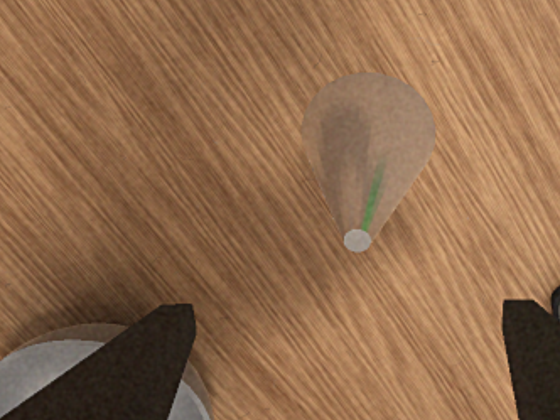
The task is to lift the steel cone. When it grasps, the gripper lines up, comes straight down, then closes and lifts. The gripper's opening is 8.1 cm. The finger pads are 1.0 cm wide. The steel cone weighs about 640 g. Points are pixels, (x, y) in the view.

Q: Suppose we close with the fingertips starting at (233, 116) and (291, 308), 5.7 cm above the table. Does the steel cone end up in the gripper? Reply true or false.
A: false
